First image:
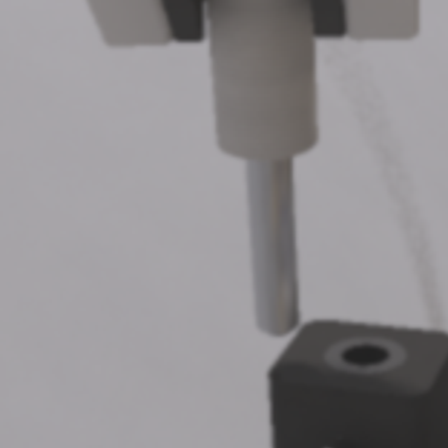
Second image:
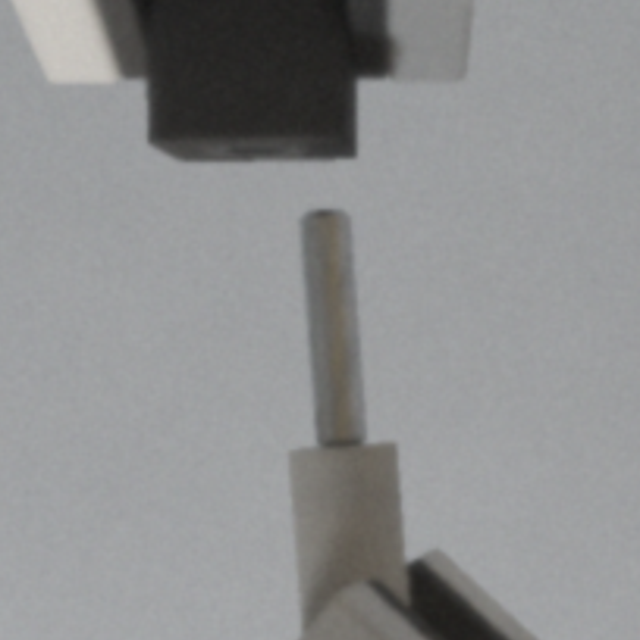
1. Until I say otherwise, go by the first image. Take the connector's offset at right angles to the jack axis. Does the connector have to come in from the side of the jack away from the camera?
No
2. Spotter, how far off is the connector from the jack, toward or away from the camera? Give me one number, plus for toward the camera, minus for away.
+1.8 mm
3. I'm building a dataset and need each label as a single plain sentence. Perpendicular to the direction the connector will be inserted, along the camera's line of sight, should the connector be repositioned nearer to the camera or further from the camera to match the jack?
It should be repositioned further from the camera.
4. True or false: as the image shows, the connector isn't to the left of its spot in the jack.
False
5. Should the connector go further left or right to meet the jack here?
right
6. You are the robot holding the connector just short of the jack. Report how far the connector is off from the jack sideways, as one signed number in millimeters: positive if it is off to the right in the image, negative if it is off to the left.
-7.9 mm
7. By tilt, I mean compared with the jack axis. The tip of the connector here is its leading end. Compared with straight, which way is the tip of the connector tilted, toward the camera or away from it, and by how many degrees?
Away from the camera, 4.3°
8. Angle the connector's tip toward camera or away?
toward
